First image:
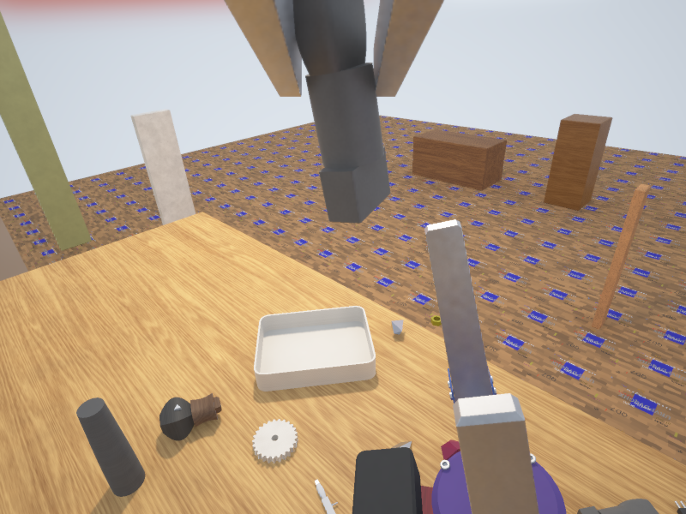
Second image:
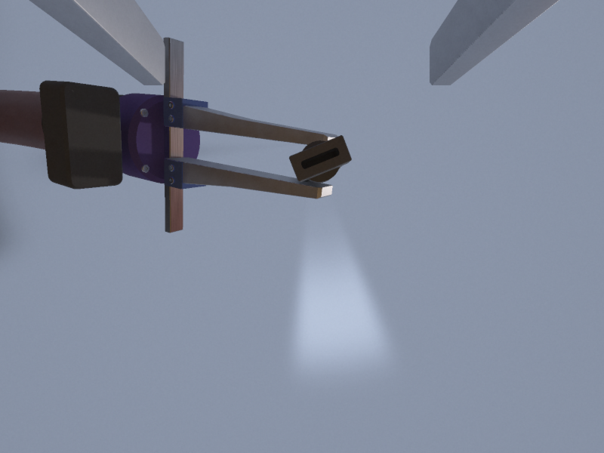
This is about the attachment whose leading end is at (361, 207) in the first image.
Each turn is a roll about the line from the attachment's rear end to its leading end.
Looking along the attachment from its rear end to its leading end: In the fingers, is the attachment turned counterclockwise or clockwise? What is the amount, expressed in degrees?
clockwise, 28°

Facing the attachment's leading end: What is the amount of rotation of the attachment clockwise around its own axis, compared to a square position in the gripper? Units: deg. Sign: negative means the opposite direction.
-28

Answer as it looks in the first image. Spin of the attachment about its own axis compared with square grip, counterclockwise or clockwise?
clockwise

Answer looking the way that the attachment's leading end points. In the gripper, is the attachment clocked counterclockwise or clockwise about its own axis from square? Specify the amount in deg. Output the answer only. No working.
clockwise, 28°
